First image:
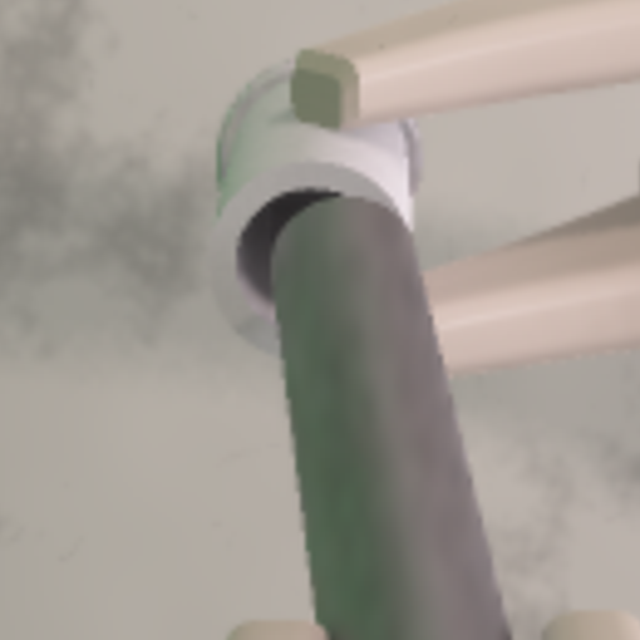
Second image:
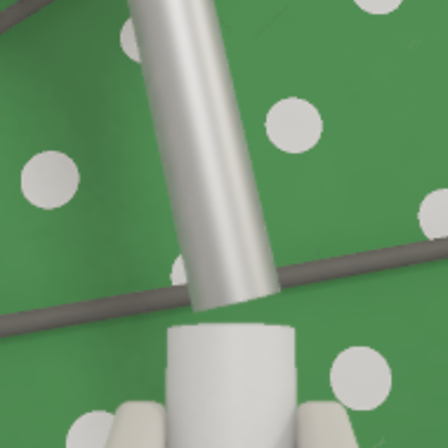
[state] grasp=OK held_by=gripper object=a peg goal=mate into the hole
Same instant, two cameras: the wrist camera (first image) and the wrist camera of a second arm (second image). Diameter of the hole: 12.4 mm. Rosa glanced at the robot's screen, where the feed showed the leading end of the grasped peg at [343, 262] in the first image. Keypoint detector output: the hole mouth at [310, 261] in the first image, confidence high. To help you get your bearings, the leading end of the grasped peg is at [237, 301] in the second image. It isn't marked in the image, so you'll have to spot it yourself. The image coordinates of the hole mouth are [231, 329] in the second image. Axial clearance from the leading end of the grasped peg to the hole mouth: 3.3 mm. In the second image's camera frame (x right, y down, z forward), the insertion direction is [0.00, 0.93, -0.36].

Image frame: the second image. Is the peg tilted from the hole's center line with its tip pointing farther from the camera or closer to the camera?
farther
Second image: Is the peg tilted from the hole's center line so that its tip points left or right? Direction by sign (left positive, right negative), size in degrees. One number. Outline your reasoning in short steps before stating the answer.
Tip at [237, 301]
30 mm back along its center line: [189, 84]
If it were straight, that would be at [236, 84]
The difference has a component of 47.4 px left
At about 7.09 px/mm, that's 47.4 / 7.09 = 6.7 mm
Its rear end leans asin(6.7 / 30) = 13° that way, so its tip points right
=> -13
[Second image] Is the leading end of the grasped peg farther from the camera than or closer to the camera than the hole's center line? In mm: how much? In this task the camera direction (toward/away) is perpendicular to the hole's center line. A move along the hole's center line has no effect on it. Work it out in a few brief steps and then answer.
The second image: tip at [237, 301], hole at [231, 329]
The first image: tip at [343, 262], hole at [310, 261]
Let g be the gap along the axis, d the offset away from the second image's camera, and s the offset to the right in the second image
s ≈ 0.8 mm
In the second image it looks 3.5 mm out along the axis: 1.0 g - 0.07 d = 3.5
In the first image it looks 2.7 mm across the axis (right is positive): -1.0 d - 0.1 s = 2.7
Solving: g = 3.3 mm, d = -2.8 mm
=> closer, 2.8 mm
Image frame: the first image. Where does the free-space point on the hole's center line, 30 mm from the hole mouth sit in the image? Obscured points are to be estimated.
[300, 385]
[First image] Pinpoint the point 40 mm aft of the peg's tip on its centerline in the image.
[400, 564]
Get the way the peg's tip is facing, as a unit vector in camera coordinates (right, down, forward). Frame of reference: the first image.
[-0.17, -0.28, 0.94]
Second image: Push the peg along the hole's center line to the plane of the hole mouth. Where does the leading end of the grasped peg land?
[237, 327]
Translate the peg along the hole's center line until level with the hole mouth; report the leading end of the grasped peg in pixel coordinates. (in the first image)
[343, 251]
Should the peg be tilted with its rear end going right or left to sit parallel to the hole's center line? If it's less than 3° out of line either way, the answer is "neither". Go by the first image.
left
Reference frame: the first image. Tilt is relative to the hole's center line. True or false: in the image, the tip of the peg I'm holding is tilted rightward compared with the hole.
False
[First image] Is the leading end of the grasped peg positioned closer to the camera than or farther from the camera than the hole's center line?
closer
